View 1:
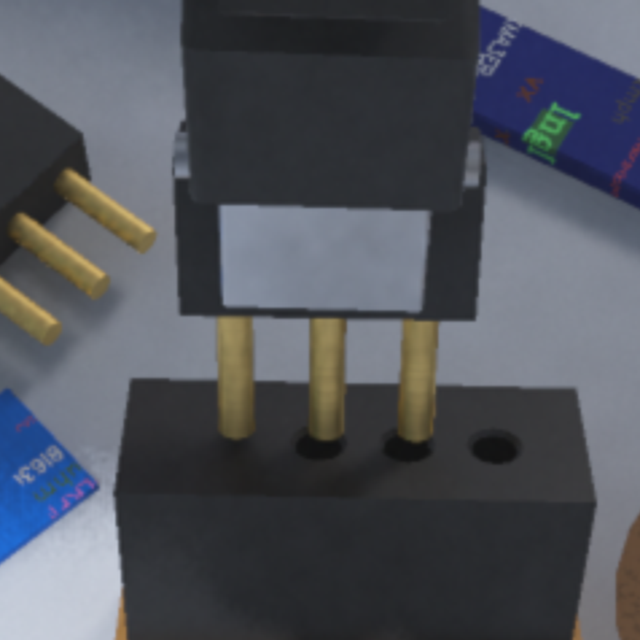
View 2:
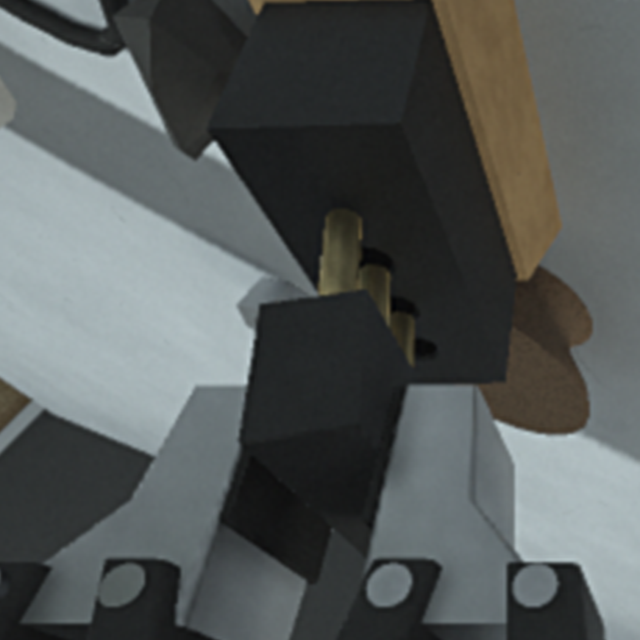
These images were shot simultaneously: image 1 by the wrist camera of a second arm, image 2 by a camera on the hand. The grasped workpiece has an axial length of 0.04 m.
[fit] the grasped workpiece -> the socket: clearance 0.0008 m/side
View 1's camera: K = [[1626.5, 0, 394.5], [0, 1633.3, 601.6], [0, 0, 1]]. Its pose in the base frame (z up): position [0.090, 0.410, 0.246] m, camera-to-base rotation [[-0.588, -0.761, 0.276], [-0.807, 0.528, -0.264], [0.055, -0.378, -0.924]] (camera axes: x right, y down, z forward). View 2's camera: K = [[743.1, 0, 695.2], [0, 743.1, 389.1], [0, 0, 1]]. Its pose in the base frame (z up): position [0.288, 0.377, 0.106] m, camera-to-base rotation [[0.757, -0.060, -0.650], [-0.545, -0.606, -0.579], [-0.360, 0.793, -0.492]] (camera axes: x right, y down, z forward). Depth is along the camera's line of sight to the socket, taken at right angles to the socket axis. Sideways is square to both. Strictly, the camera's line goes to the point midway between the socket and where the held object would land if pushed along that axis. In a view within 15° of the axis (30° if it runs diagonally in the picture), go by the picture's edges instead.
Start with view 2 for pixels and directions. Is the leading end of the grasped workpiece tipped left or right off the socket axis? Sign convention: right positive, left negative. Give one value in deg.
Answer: -7
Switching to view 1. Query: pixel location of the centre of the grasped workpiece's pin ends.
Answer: [326, 431]
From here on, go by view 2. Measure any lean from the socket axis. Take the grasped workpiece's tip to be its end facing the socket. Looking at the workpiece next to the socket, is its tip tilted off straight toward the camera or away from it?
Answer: Its tip is tilted off away from the camera.
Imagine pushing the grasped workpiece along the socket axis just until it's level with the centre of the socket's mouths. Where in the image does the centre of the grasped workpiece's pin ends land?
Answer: [376, 267]
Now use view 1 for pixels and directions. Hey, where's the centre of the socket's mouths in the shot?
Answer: [407, 444]
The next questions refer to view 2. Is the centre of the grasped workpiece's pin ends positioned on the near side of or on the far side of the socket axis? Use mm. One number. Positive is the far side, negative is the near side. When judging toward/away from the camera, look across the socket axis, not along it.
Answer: -10.1
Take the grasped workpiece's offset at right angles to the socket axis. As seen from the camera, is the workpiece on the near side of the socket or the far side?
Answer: near
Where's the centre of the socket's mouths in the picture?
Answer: [396, 309]
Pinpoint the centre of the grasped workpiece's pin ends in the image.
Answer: [374, 275]
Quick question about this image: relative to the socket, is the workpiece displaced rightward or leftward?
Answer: It's displaced leftward.
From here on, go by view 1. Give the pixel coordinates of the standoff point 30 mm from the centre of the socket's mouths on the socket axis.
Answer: [420, 252]
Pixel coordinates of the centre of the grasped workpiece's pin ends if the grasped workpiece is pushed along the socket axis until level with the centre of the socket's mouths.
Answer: [326, 440]
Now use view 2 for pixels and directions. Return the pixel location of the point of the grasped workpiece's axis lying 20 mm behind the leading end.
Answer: [368, 377]
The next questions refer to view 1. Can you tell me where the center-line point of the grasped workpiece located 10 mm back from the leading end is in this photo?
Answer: [327, 364]
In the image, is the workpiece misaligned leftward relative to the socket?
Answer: Yes
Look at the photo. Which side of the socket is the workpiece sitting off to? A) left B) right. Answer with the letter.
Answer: A
